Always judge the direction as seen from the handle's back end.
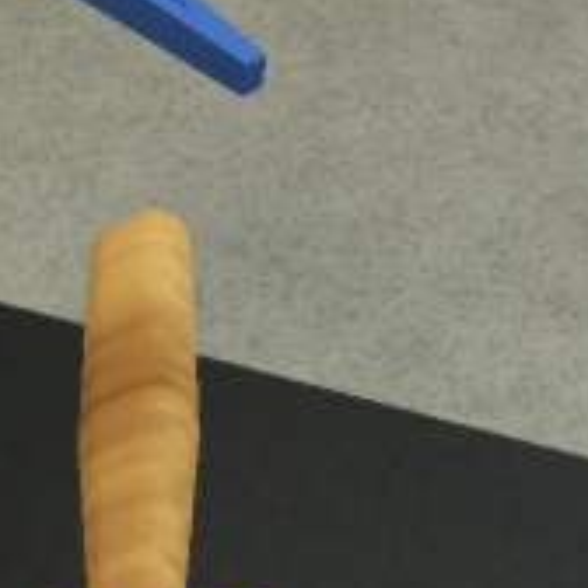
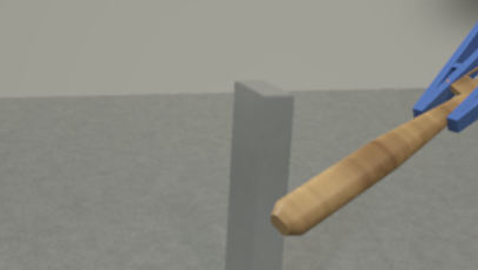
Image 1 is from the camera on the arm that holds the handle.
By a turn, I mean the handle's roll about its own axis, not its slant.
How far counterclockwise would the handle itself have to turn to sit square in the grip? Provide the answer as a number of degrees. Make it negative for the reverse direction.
-27
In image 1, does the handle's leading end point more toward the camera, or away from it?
Away
